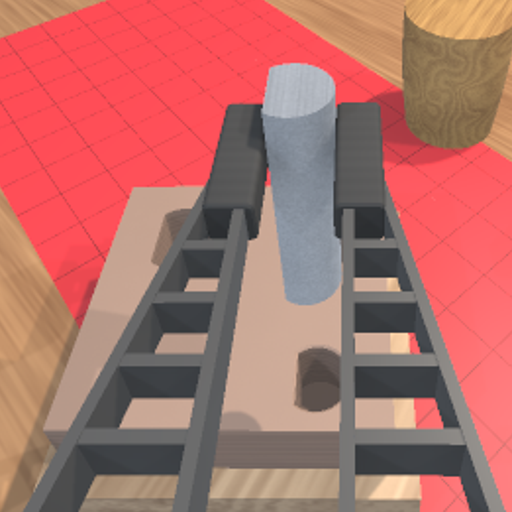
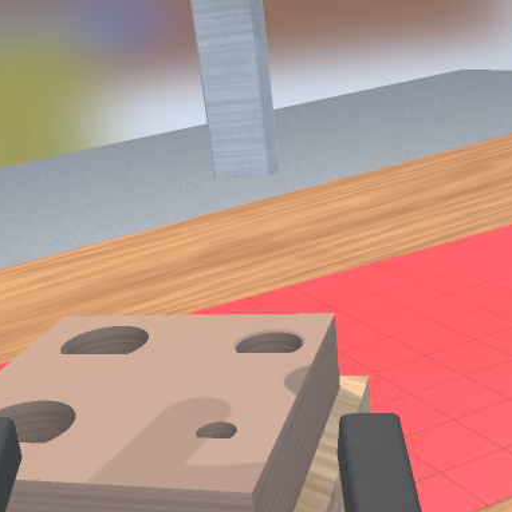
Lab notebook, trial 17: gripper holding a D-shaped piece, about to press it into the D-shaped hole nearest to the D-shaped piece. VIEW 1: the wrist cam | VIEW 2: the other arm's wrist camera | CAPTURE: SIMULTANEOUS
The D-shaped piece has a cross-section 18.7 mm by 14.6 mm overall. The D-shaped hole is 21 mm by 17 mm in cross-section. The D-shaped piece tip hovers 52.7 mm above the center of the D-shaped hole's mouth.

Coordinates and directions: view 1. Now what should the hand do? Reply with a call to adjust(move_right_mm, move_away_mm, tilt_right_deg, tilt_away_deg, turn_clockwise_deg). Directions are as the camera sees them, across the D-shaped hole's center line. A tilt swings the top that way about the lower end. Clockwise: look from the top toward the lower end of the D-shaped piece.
adjust(-0.1, -1.0, 0, 0, 0)
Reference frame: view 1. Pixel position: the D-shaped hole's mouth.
(316, 377)
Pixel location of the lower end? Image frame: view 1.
(307, 274)
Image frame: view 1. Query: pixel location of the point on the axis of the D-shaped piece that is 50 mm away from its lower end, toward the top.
(295, 137)
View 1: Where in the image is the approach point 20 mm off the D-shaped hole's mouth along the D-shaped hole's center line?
(313, 343)
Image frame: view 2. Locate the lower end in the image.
(246, 173)
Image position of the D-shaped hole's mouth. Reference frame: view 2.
(269, 343)
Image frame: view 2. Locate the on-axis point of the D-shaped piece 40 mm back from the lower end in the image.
(228, 21)
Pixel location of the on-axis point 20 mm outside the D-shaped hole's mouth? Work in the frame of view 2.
(262, 282)
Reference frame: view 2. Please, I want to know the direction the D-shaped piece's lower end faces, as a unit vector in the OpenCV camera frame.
[0.13, 0.89, 0.43]
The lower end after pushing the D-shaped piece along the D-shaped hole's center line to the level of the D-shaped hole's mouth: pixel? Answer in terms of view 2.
(265, 343)
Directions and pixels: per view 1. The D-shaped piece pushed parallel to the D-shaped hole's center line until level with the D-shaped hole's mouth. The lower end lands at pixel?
(316, 374)
